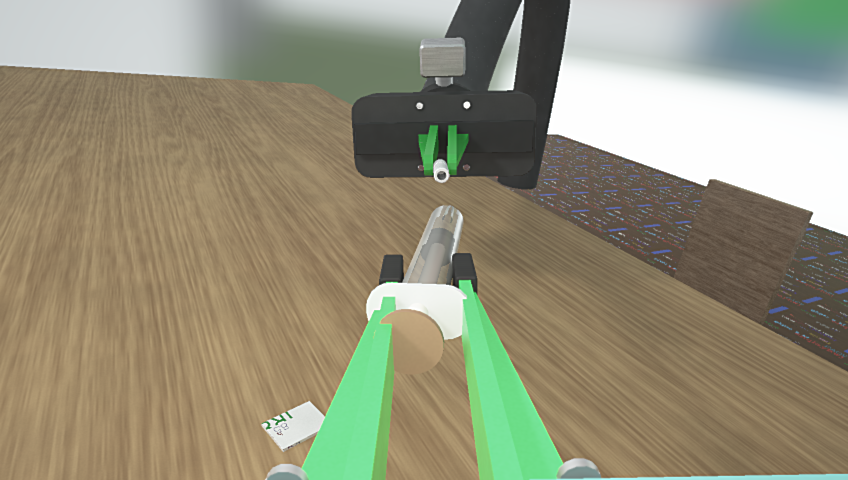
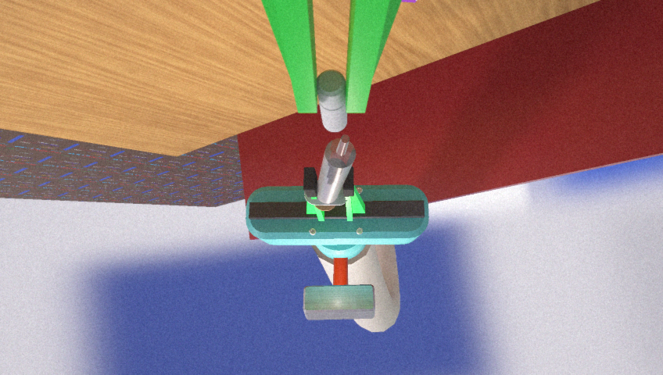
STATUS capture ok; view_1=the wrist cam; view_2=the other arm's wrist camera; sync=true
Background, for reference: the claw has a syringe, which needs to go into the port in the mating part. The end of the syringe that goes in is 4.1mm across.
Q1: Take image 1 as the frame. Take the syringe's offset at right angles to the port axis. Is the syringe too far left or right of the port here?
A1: right
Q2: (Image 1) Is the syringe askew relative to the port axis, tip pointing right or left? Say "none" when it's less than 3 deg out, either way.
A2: right
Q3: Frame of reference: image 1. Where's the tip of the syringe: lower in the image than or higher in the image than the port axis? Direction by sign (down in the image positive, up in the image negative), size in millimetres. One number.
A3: 7.3
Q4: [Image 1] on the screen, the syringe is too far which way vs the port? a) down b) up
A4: a
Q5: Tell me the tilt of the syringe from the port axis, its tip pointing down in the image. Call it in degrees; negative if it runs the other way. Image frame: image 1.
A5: -1
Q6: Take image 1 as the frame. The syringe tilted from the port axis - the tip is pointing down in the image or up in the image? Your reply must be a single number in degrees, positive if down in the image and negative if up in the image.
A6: -1
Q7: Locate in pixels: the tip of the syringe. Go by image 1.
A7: (450, 209)
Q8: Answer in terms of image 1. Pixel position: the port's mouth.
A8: (441, 175)
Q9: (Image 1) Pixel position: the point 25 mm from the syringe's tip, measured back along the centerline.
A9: (444, 227)
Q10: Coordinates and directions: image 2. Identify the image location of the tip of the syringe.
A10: (345, 138)
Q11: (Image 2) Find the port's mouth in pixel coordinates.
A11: (334, 121)
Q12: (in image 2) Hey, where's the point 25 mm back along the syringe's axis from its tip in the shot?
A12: (338, 158)
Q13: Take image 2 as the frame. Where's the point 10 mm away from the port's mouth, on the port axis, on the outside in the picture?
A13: (336, 133)
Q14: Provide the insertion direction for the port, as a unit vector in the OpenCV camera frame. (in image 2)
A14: [-0.05, -0.25, -0.97]
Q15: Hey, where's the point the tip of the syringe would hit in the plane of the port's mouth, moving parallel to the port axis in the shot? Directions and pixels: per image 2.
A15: (342, 98)
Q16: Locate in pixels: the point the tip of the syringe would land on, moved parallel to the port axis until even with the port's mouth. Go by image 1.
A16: (446, 190)
